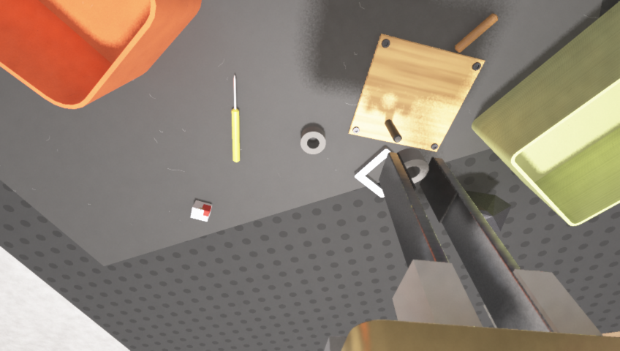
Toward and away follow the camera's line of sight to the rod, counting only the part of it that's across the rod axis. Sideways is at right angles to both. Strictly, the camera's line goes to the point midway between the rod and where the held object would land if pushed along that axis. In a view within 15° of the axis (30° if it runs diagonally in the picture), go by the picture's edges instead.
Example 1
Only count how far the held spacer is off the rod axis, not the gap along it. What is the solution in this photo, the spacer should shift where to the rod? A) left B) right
B

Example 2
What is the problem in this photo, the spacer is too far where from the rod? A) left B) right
A

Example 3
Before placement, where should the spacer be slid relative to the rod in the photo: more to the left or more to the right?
It should be slid more to the right.

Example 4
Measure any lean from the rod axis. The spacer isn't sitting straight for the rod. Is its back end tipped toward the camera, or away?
Away

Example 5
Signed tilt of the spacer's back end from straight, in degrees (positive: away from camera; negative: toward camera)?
+10°

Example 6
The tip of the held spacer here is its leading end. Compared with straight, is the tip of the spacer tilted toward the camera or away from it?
The tip is tilted 10° toward the camera.

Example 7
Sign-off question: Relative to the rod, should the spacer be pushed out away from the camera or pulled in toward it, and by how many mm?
Out away from the camera, 2 mm

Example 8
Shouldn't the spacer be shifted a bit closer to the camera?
No

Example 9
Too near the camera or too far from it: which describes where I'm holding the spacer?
Too near the camera.
